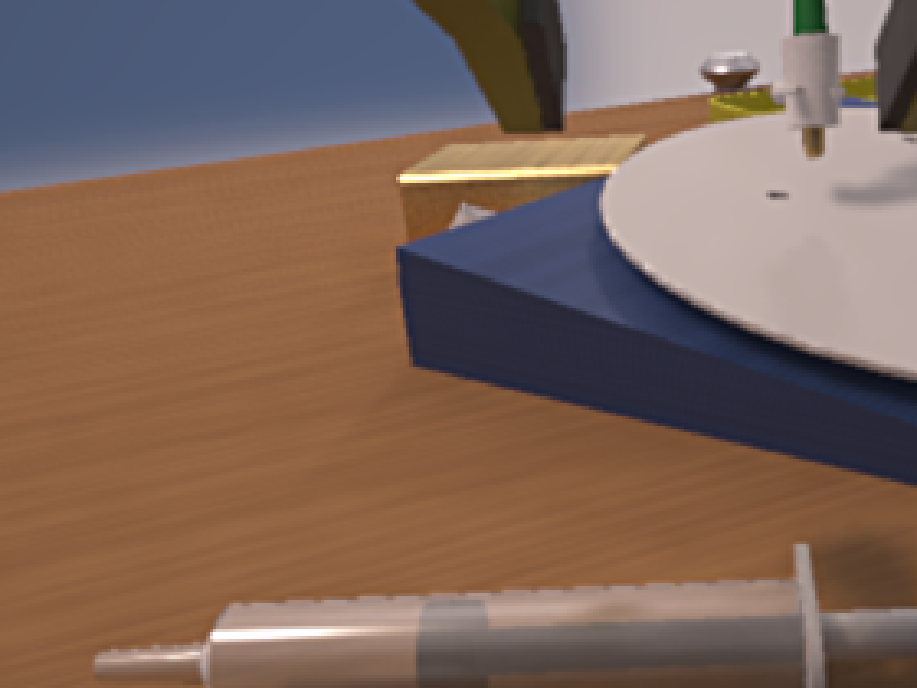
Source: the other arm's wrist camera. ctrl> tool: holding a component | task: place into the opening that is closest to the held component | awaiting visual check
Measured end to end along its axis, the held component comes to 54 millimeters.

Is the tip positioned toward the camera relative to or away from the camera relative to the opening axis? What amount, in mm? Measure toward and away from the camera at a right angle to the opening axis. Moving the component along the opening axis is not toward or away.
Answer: Unclear from this view: probably between 8.0 mm toward and 3.0 mm away. I'd look again from closer, or from another side.

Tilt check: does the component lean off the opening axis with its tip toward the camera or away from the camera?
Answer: Toward

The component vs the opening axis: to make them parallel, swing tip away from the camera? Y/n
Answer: Yes

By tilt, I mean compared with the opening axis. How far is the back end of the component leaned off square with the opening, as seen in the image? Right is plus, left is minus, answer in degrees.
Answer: -7.3°
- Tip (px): [814, 157]
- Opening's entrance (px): [778, 194]
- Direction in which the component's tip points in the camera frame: [0.05, 0.99, 0.12]

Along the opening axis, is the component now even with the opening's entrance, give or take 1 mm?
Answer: No
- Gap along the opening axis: 10.2 mm
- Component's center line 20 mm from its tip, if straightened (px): [823, 66]
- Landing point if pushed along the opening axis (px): [810, 202]
